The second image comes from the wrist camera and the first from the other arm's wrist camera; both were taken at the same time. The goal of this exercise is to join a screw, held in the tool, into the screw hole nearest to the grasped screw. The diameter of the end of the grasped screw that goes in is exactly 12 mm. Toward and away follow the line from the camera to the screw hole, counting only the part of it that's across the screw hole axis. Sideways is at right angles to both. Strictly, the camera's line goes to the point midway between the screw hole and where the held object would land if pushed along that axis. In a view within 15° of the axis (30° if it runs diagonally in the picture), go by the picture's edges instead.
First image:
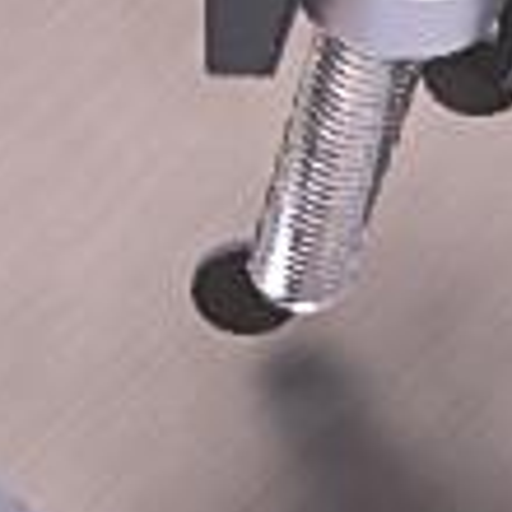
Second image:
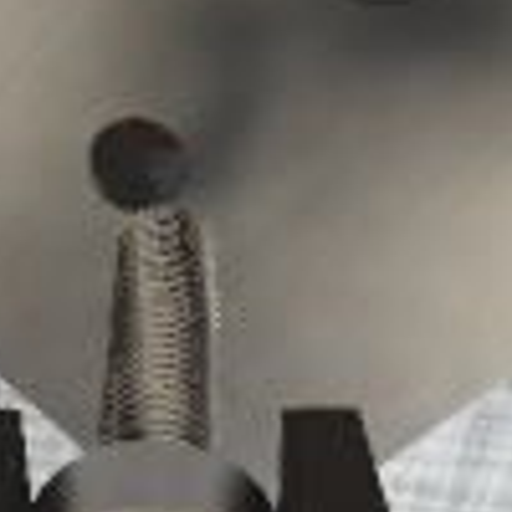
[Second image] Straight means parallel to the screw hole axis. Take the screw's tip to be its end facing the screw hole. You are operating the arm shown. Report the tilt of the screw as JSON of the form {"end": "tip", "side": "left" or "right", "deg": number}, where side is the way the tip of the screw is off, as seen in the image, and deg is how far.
{"end": "tip", "side": "left", "deg": 8}

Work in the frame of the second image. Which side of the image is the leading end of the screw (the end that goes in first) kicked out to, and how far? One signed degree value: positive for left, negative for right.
8°

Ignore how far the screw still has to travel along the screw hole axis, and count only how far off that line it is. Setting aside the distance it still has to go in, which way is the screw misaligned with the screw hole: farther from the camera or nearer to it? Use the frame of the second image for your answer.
Farther

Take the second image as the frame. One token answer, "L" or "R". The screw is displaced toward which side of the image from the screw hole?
R
